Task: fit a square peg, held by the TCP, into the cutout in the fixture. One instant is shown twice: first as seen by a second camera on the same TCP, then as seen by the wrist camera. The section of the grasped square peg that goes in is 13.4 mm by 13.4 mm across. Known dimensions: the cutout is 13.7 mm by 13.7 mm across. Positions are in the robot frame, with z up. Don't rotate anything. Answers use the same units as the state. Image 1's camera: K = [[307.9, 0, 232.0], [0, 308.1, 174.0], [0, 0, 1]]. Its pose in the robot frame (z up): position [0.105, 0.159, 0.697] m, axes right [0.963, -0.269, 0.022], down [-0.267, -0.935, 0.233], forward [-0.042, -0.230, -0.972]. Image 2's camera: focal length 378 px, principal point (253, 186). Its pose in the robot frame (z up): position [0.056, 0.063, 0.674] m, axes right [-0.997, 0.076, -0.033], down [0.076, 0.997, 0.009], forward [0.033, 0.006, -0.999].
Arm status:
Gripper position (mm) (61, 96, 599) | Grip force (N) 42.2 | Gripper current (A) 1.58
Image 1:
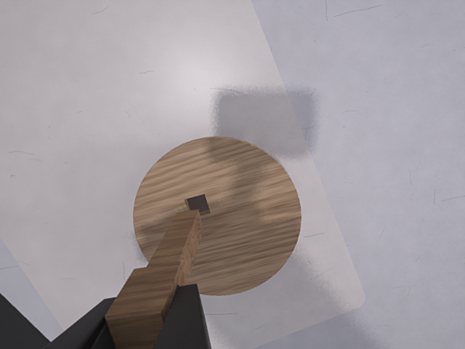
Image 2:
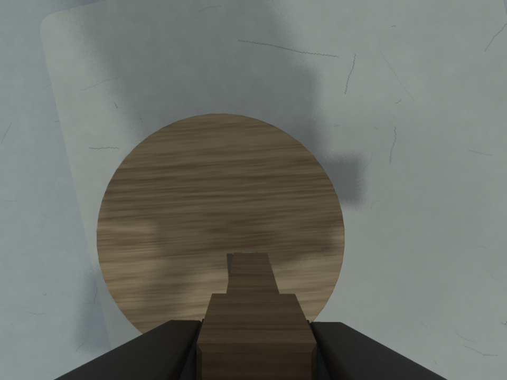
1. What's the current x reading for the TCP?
61 mm

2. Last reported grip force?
42.2 N
